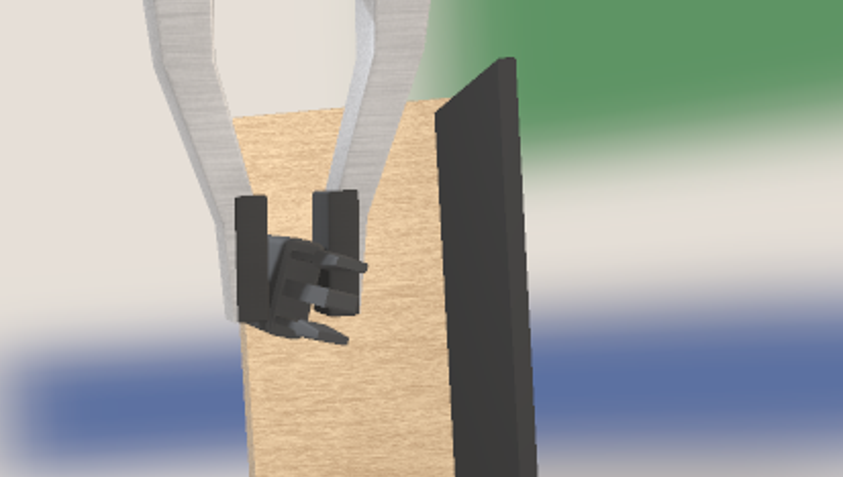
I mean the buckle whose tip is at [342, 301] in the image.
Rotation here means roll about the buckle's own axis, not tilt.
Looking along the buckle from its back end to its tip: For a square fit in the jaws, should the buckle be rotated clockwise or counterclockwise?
Clockwise
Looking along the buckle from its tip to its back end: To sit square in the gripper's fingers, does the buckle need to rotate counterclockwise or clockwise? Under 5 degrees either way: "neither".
Counterclockwise
